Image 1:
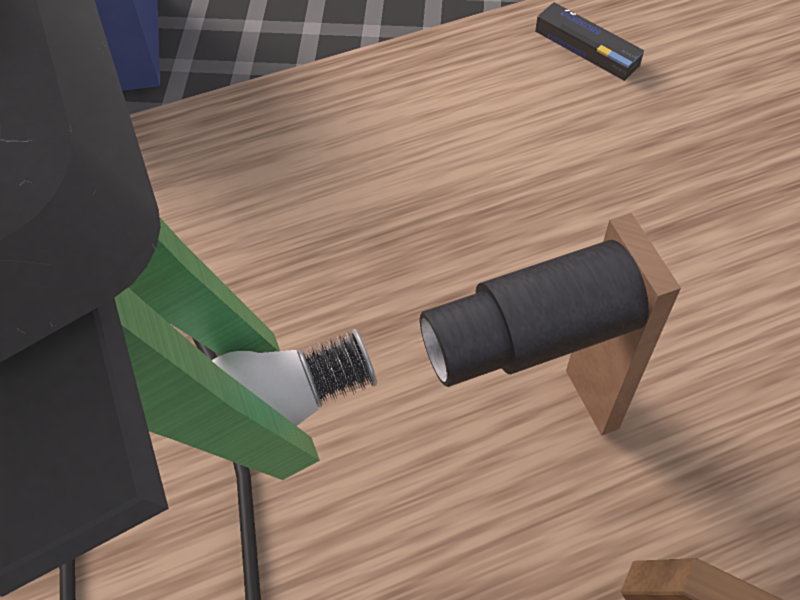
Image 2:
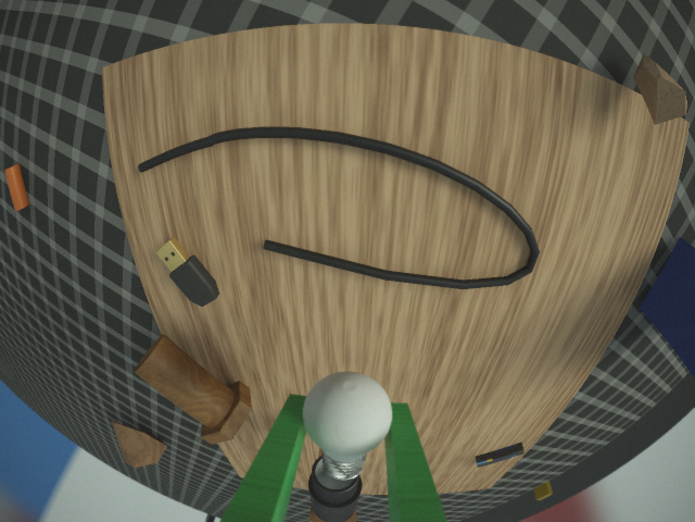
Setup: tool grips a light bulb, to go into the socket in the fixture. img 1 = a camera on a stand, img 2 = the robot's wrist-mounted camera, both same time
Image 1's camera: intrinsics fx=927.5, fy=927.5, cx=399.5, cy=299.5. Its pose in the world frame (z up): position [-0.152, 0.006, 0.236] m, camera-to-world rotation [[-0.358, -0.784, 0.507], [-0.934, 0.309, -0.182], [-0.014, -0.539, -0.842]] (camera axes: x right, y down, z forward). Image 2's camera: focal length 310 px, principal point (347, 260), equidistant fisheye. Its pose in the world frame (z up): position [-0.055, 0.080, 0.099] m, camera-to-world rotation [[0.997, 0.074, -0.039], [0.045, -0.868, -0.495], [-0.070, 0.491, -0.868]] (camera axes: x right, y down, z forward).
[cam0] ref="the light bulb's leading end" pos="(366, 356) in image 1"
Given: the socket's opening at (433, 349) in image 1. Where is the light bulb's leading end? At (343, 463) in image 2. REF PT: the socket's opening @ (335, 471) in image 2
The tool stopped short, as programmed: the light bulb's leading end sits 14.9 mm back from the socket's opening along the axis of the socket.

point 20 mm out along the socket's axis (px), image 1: (349, 378)
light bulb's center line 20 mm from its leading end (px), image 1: (281, 389)
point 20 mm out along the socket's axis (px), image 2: (336, 450)
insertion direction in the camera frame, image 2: [-0.04, 0.87, 0.49]
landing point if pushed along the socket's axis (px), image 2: (342, 477)
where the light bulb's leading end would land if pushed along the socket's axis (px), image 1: (429, 335)
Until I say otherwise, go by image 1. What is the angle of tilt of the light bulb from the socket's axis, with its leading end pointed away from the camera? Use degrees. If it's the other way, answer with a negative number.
-3.6
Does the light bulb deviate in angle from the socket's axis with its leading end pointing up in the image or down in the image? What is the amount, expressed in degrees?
up, 2.2°
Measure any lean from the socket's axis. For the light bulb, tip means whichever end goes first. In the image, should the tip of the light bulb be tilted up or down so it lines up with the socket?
down
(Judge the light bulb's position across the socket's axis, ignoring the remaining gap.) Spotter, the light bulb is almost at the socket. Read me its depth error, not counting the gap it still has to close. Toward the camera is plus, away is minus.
+0.9 mm
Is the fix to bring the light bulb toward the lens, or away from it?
Away from the lens, 0.9 mm.
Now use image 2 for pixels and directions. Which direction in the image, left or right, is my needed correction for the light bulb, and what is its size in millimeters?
Left, 2.5 mm
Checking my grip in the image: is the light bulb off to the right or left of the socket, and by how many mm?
Right, 2.5 mm
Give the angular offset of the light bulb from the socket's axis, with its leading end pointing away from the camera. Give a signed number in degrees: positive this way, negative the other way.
-4.2
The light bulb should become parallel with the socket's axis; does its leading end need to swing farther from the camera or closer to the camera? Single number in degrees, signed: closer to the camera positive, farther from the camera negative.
-4.2
